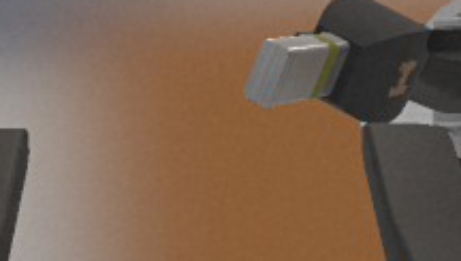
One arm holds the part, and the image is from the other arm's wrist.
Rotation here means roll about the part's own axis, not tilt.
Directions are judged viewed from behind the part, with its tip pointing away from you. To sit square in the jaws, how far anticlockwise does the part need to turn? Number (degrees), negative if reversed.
-27
